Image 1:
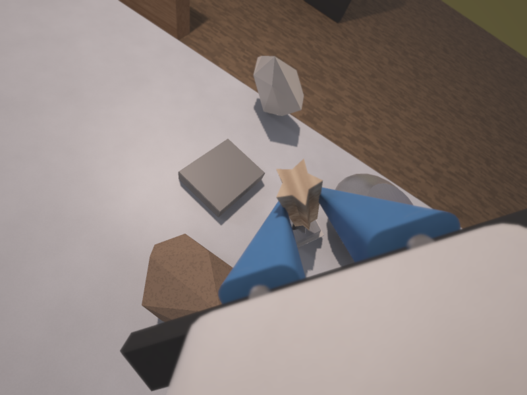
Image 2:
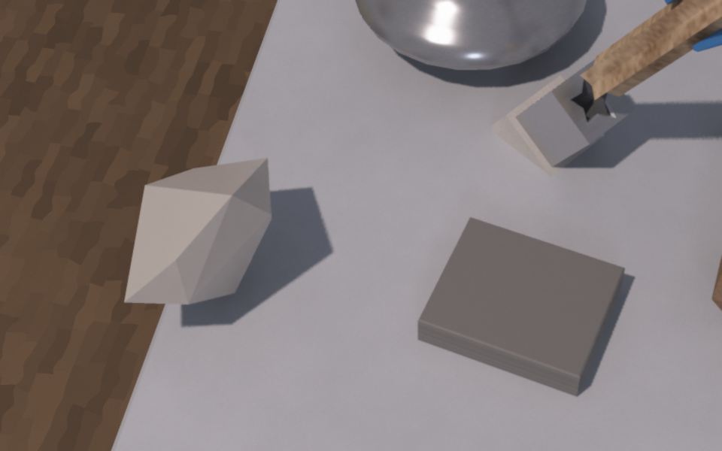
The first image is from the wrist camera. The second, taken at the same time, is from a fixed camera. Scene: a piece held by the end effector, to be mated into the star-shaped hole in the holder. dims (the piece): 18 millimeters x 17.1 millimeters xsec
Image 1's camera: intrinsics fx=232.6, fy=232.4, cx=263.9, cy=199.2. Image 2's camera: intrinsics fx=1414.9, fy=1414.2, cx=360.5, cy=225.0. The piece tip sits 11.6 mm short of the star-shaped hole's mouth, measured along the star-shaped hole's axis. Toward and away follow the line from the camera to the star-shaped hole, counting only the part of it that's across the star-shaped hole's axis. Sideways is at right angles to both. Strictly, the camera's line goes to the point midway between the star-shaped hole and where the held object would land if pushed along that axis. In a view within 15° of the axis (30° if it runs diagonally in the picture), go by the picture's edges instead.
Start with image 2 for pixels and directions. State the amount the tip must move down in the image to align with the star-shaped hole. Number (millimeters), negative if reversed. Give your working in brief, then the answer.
Tip at [602, 79], star-shaped hole at [593, 100]
Gap along the axis ≈ 11.6 mm
Pushed straight in, it lands at [588, 89]
Its miss has a component of 12.3 px up in the image
Scale that way ≈ 2.55 px/mm
Offset = 12.3 / 2.55 = 4.8 mm
Answer: 4.8
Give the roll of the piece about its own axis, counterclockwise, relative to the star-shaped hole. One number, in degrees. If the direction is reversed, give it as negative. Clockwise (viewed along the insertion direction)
-7
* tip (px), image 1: [304, 219]
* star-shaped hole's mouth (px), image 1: [299, 222]
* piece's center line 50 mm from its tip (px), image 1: [302, 207]
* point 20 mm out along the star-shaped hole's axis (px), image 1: [298, 219]
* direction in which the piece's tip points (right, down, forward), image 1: [0.20, 0.22, 0.96]
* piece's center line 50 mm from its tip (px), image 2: [668, 34]
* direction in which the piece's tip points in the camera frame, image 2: [-0.31, 0.22, 0.92]
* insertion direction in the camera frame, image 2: [-0.31, 0.22, 0.92]
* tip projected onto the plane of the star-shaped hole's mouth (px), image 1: [305, 221]
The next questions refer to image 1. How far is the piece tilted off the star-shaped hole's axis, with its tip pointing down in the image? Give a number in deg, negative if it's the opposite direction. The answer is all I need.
0
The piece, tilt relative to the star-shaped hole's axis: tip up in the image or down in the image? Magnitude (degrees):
0 degrees
